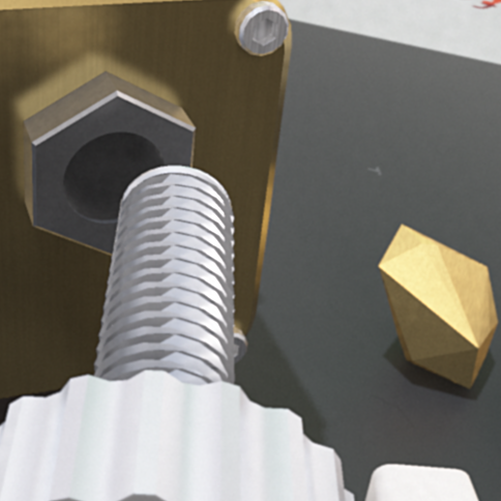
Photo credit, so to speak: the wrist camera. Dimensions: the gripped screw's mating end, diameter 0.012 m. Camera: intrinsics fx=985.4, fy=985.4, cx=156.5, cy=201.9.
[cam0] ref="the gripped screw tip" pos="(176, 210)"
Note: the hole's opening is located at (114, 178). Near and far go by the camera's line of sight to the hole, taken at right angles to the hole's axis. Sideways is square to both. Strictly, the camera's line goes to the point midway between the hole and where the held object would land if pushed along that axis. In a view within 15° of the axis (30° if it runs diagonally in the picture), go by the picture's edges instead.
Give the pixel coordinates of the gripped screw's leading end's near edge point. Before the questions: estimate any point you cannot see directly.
(155, 167)

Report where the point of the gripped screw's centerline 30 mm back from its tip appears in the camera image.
(160, 431)

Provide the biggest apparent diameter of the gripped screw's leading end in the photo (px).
110 px

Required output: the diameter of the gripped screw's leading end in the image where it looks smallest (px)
89 px

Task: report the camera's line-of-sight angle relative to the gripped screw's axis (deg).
36 deg

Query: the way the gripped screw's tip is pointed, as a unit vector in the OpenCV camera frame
[0.06, -0.58, 0.81]

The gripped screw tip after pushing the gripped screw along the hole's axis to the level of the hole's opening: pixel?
(129, 129)

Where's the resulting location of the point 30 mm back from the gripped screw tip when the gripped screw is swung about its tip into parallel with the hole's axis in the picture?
(288, 407)

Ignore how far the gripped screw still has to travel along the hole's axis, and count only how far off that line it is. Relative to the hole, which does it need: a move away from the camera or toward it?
away

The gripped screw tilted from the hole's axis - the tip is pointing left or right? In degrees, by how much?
Right, 19 deg

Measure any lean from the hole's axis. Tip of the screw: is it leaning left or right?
Right.

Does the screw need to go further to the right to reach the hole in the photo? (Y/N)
N

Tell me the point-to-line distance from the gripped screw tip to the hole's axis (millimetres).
7 mm
